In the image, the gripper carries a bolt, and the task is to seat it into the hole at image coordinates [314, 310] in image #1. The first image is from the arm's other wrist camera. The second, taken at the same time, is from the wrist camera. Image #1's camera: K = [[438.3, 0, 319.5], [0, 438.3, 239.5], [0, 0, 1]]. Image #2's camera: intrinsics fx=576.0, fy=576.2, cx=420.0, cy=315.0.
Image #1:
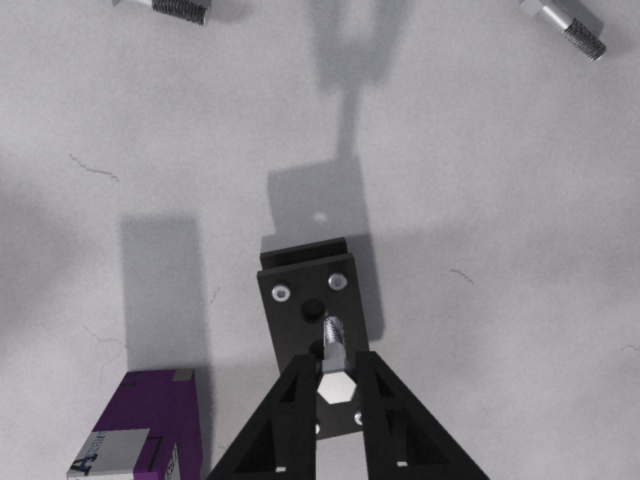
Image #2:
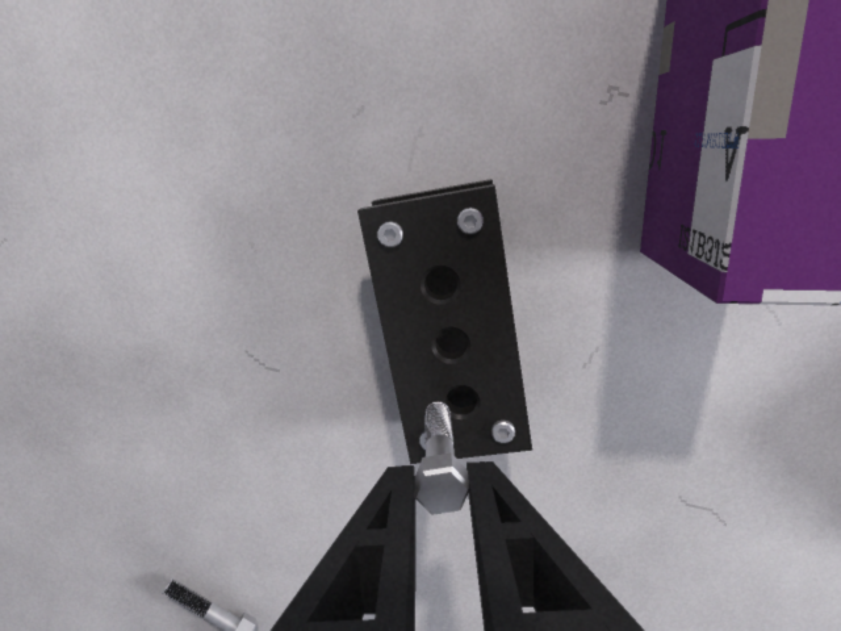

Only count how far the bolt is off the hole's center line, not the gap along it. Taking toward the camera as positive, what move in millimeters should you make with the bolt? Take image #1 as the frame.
1.5 mm
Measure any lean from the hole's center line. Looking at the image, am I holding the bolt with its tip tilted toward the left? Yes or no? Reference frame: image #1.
No
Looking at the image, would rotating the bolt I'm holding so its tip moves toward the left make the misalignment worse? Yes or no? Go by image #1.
No
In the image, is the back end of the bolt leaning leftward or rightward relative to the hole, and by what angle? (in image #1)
Leftward, 5°
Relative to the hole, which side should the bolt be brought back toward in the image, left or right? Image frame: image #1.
Left
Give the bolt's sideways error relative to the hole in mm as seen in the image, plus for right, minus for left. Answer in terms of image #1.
+4.3 mm
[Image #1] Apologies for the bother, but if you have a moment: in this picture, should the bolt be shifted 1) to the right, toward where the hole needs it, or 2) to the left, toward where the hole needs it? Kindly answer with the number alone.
2
